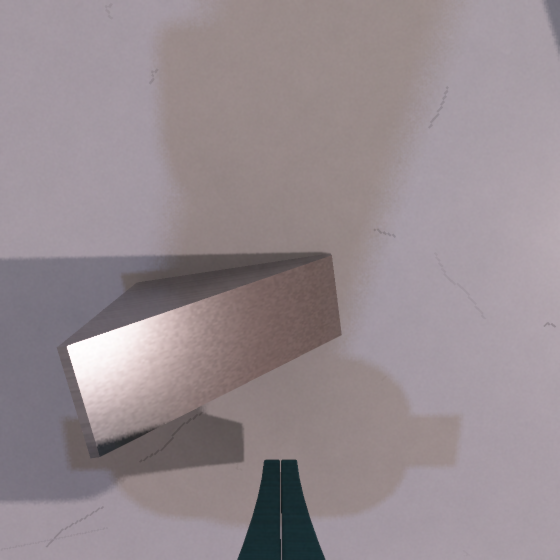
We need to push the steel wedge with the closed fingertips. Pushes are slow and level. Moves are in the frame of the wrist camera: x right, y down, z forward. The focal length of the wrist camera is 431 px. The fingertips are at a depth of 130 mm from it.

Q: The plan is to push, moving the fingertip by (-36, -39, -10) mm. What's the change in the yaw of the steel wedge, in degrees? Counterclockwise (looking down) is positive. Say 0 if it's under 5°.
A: -36

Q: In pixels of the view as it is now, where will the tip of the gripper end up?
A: (151, 353)
